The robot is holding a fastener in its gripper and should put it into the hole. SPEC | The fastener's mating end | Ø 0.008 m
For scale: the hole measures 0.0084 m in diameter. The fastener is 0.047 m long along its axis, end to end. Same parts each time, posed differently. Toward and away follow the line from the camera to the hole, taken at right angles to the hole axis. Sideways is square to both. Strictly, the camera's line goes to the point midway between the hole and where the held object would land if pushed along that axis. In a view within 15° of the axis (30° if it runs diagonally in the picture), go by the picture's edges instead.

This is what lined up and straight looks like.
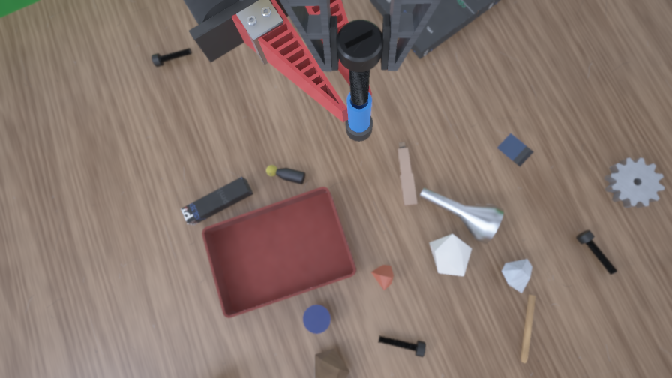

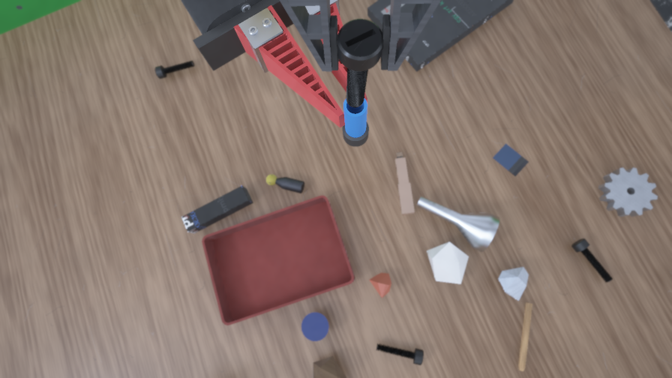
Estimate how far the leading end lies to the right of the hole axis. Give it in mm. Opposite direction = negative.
-0.1
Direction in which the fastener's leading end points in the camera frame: [0.02, 0.22, 0.98]
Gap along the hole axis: 11.2 mm

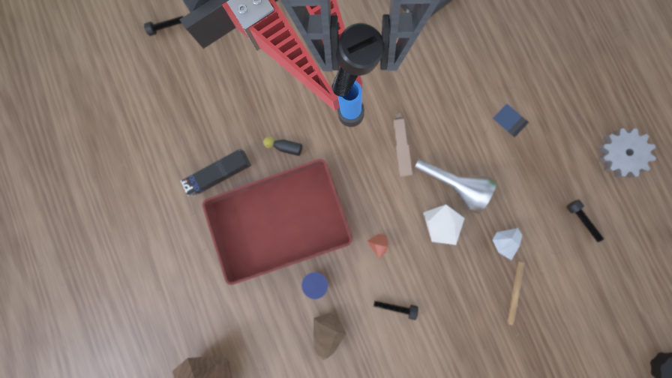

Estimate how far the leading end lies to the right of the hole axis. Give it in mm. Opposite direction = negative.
-3.9
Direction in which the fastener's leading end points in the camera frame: [-0.13, 0.06, 0.99]
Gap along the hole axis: 6.9 mm

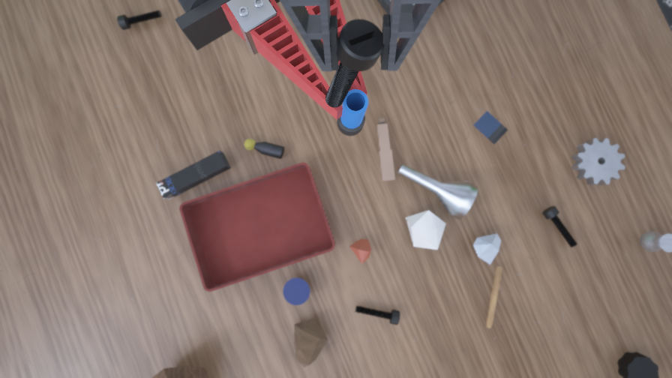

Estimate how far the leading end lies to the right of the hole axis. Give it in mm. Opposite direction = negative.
-9.5
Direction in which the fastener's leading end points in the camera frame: [-0.20, 0.22, 0.95]
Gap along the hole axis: 2.3 mm

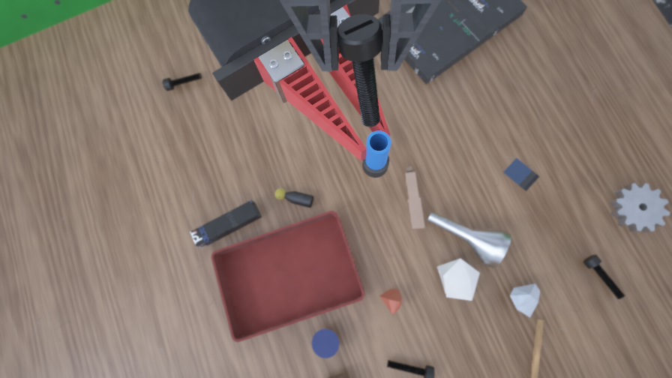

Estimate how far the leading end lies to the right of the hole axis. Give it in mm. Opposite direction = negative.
-4.6
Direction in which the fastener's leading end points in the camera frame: [0.17, 0.52, 0.84]
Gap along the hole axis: 14.5 mm

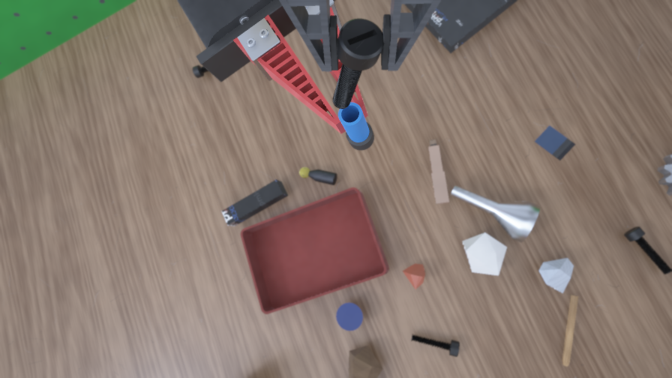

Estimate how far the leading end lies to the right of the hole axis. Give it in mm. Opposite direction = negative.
-1.1
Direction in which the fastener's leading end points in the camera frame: [-0.12, 0.24, 0.96]
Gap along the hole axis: 10.6 mm

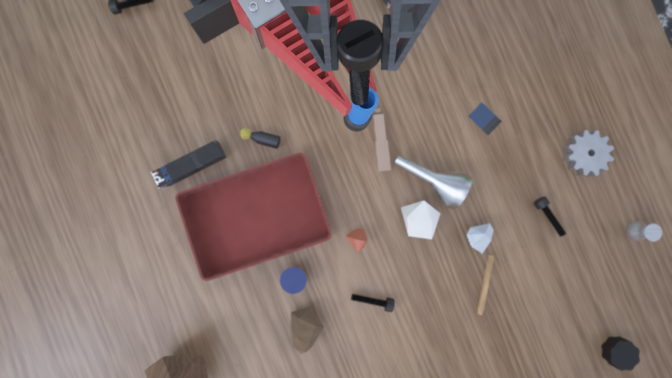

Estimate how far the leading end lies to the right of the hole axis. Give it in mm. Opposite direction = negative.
-3.1
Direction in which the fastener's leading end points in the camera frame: [0.06, 0.19, 0.98]
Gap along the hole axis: 3.4 mm
